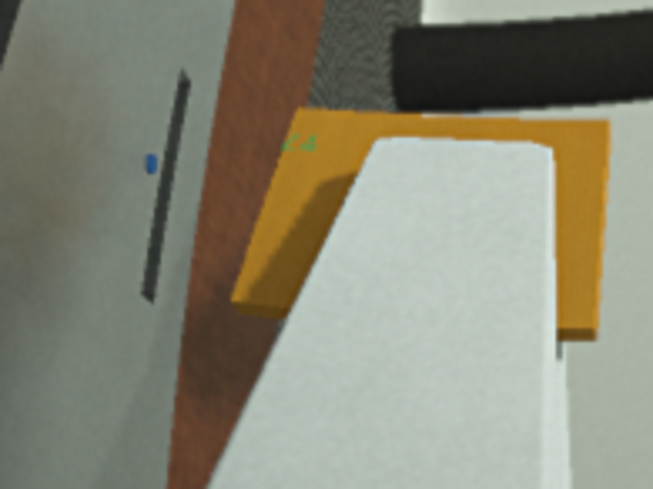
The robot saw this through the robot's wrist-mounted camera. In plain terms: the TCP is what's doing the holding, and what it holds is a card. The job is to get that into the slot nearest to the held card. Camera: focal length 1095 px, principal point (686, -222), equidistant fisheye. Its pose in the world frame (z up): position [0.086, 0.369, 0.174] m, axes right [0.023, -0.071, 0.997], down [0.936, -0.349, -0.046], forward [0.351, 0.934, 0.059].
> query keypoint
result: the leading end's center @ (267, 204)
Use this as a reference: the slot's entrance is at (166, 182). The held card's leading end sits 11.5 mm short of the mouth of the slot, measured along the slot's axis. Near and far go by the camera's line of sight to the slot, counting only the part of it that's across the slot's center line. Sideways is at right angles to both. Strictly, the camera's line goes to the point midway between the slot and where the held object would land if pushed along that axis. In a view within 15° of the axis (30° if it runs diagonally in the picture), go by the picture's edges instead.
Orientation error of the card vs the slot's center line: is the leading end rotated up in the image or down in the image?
up
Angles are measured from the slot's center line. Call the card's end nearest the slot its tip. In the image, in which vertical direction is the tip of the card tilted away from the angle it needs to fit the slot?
Up
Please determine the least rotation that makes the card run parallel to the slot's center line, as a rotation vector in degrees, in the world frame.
[-4, -1, 0]
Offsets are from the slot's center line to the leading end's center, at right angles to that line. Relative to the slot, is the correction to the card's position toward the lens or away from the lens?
Away from the lens
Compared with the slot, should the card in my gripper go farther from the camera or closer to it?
It should go farther from the camera.
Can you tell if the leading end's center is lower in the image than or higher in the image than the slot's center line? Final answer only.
lower
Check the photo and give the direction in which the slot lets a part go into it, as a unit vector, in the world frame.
[0.00, 0.00, -1.00]
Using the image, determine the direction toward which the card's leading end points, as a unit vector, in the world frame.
[-0.01, 0.07, -1.00]
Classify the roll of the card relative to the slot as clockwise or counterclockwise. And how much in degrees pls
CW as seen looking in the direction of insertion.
16° clockwise
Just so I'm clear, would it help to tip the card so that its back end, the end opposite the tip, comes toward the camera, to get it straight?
No
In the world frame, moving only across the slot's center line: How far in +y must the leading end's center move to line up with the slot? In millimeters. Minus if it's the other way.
2.6
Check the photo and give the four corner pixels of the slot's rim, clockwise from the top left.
(181, 66), (191, 81), (153, 305), (141, 295)
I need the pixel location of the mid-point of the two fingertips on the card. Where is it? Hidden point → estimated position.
(471, 173)
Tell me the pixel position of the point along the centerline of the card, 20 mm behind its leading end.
(472, 219)
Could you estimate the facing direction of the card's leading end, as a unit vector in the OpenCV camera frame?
[-1.00, 0.01, 0.01]
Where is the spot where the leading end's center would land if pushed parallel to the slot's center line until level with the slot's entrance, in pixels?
(158, 199)
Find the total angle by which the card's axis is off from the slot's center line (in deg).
4
